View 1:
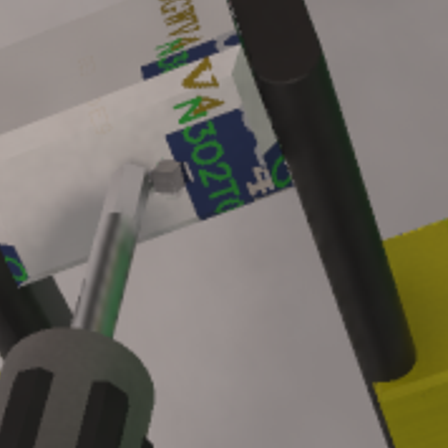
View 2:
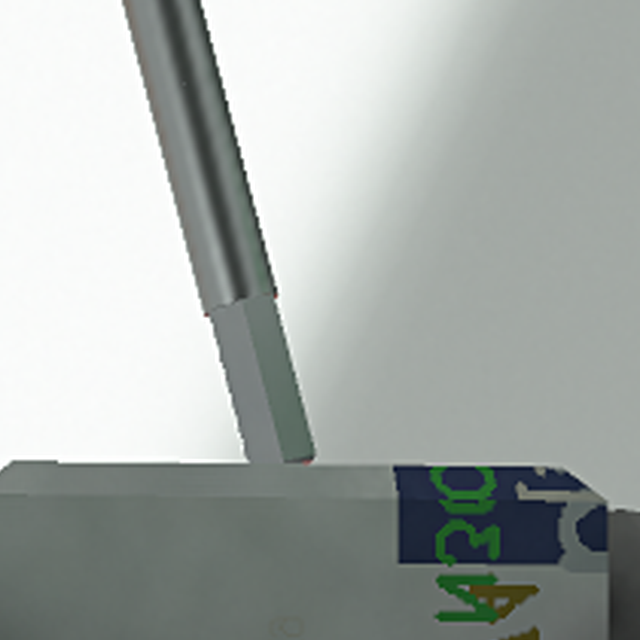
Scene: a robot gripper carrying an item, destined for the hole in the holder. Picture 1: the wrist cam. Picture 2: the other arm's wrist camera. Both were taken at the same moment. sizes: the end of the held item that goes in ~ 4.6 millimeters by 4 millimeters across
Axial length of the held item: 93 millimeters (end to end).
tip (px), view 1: (132, 177)
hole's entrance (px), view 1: (169, 179)
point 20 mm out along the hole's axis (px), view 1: (190, 272)
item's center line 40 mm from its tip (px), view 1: (72, 407)
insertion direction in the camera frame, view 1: [-0.01, -0.52, 0.85]
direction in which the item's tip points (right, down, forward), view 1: [0.22, -0.59, 0.77]
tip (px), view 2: (283, 469)
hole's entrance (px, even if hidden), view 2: (353, 476)
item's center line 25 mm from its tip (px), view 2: (177, 61)
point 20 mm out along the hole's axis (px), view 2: (355, 134)
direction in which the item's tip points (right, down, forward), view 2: [0.25, 0.97, 0.00]
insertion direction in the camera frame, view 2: [-0.01, 1.00, -0.02]
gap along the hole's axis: 0.6 mm
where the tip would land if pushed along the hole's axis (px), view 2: (283, 479)
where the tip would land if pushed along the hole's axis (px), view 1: (131, 174)
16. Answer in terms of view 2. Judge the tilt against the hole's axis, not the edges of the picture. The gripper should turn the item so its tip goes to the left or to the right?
So the tip goes to the left.
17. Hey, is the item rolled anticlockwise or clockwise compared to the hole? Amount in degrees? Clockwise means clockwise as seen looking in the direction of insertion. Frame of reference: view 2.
clockwise, 5°
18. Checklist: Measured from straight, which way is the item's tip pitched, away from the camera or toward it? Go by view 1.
The tip is pitched 3° toward the camera.
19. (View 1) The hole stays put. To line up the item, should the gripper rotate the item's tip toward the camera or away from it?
Rotate the tip 3° away from the camera.
